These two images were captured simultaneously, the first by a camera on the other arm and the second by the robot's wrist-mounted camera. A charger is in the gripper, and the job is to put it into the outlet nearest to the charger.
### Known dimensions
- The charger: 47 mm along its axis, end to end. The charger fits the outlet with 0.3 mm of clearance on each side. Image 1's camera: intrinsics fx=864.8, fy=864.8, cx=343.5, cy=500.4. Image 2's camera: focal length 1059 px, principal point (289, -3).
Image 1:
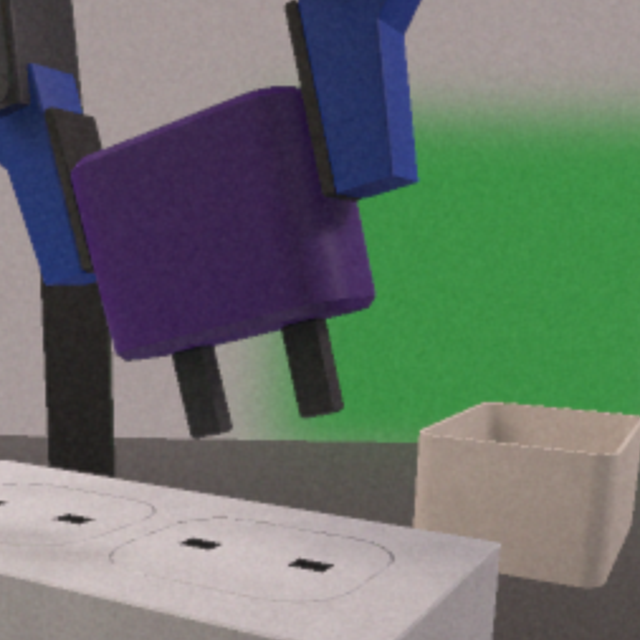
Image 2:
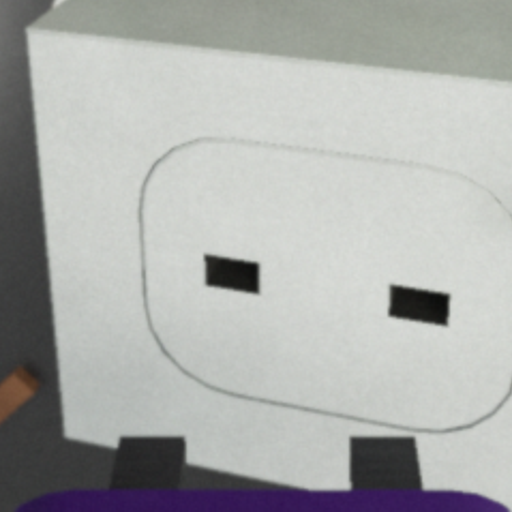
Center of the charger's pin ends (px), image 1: (265, 425)
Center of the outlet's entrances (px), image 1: (254, 554)
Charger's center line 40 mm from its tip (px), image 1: (211, 182)
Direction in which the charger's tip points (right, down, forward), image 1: [0.21, 0.97, 0.15]
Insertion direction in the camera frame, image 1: [-0.04, 0.97, 0.25]
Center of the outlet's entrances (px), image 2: (323, 289)
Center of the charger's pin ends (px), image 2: (267, 448)
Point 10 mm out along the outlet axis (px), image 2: (301, 345)
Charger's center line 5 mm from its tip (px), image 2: (266, 488)
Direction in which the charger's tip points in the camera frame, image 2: [0.00, -0.34, 0.94]
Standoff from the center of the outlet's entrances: 22 mm
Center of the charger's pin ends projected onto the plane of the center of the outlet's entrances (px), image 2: (321, 309)
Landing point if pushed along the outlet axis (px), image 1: (263, 550)
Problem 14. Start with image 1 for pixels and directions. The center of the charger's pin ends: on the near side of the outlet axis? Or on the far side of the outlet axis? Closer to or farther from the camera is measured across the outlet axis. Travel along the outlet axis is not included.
Far side
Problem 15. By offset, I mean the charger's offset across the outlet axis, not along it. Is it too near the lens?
No
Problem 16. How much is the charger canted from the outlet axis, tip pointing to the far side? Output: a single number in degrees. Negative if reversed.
-7
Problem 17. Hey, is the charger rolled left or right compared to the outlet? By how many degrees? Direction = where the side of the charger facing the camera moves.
0 degrees
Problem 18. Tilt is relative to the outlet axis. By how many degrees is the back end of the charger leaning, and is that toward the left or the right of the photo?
14°, toward the left.
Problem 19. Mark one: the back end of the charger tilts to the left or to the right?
left
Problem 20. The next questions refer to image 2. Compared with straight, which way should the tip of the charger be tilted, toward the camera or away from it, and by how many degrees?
Toward the camera, 6°
